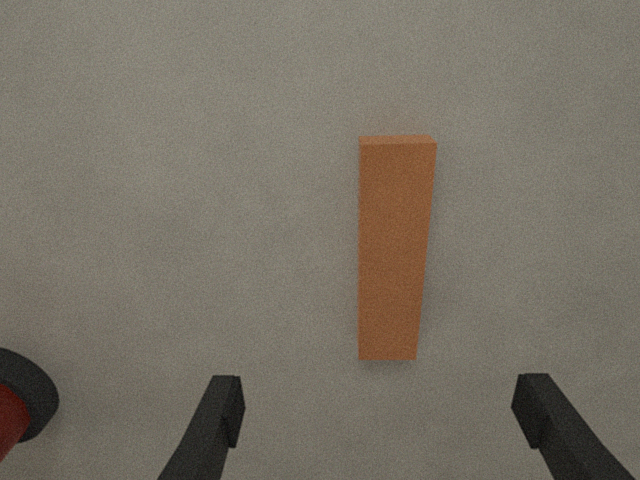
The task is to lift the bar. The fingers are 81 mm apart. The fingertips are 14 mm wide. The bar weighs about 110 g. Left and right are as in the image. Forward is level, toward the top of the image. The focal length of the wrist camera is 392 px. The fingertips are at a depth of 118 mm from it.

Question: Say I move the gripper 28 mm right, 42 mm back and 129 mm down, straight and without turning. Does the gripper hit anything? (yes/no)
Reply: no
